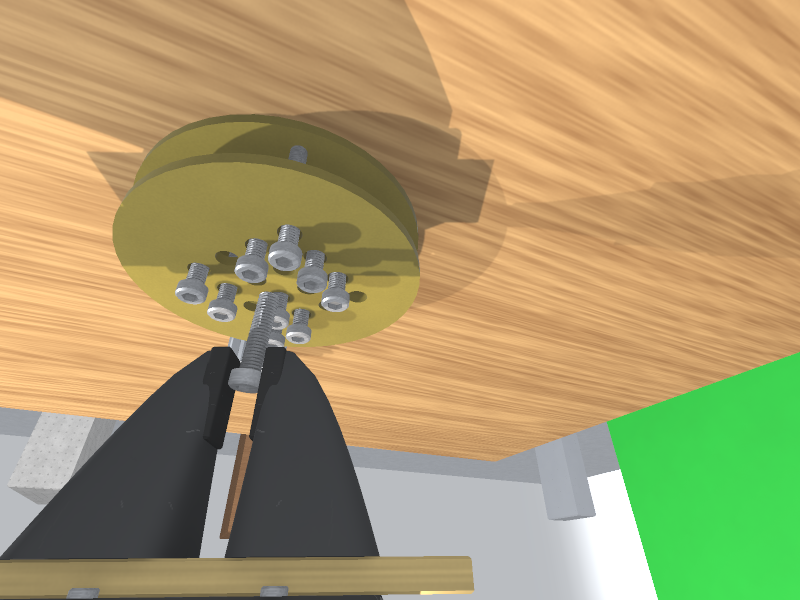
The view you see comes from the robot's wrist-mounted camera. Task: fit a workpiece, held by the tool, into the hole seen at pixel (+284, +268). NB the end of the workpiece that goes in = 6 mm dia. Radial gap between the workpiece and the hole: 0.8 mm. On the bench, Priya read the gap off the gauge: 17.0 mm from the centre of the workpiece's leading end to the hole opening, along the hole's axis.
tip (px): [269, 296]
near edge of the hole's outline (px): [285, 262]
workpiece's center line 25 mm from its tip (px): [248, 376]
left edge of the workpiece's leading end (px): [259, 294]
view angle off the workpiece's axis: 62 degrees
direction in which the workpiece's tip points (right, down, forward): [0.06, -0.86, 0.50]
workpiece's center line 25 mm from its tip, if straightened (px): [253, 374]
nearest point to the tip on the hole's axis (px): [276, 311]
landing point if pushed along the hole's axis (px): [278, 252]

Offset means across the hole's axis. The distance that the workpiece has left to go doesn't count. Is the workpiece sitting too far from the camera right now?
No

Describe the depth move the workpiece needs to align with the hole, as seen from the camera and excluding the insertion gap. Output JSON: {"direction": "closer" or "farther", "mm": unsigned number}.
{"direction": "farther", "mm": 7.8}

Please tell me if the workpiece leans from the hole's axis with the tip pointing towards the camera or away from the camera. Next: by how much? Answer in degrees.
towards, 5 degrees

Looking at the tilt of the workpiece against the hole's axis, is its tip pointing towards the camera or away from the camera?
towards

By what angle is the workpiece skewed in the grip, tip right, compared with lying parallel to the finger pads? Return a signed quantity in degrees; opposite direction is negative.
4

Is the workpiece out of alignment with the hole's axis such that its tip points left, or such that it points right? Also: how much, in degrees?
right, 3 degrees
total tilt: 5 degrees
